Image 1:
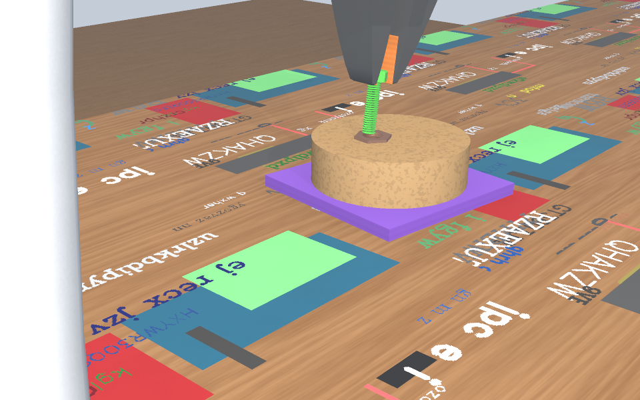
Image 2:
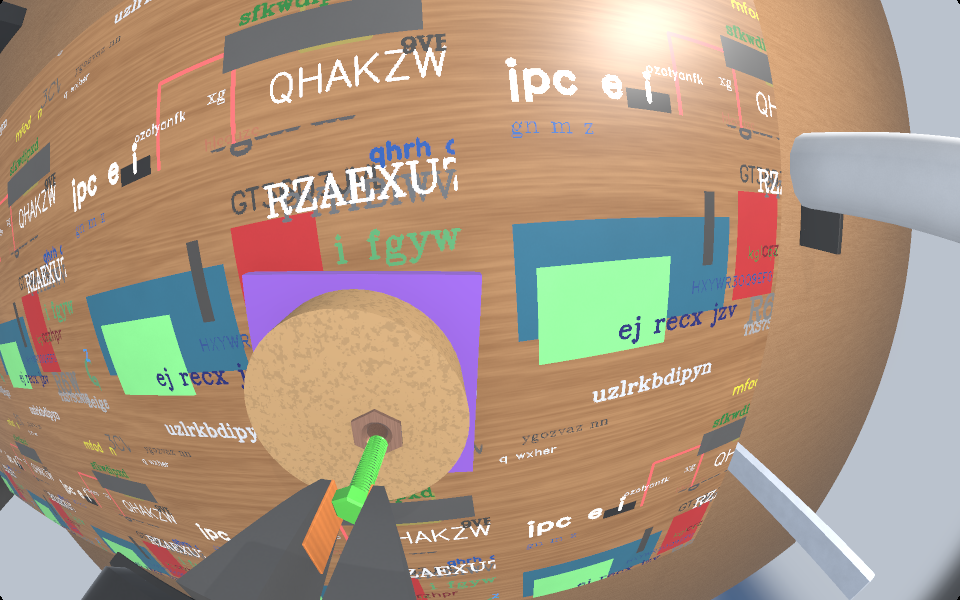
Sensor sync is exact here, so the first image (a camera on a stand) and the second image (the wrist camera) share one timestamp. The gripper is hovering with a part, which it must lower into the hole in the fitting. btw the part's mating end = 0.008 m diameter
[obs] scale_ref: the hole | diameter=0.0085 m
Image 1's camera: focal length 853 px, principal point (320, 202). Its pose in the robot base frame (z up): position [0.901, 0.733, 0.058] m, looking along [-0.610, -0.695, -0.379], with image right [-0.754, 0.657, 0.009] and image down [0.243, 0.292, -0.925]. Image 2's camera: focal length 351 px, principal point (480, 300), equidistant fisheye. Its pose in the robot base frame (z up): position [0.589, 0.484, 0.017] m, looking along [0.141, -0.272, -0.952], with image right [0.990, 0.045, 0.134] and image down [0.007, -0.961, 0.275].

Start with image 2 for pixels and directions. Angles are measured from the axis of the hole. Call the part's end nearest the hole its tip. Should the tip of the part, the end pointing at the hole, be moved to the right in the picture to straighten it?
No
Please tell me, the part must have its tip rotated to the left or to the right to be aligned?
To the left.
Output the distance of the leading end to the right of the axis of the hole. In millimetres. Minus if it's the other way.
+1.2
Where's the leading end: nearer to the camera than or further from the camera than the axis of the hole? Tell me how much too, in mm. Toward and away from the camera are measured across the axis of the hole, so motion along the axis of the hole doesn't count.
Further, 3.3 mm
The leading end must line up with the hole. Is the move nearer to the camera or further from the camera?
Nearer
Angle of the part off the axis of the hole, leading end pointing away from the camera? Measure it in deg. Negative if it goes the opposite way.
-3
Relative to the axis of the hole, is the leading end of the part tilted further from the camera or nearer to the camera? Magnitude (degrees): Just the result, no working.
Nearer, 3°
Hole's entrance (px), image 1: (372, 135)
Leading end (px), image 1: (368, 132)
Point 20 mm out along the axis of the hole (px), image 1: (374, 101)
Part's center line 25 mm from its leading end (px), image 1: (373, 90)
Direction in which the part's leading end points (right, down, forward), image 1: [-0.11, 0.95, 0.28]
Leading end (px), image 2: (378, 442)
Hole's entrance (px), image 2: (376, 434)
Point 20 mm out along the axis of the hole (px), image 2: (370, 469)
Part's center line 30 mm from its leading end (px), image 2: (357, 498)
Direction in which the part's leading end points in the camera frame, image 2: [0.01, -0.28, 0.96]
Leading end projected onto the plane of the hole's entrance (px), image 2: (378, 441)
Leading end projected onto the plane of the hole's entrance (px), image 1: (368, 133)
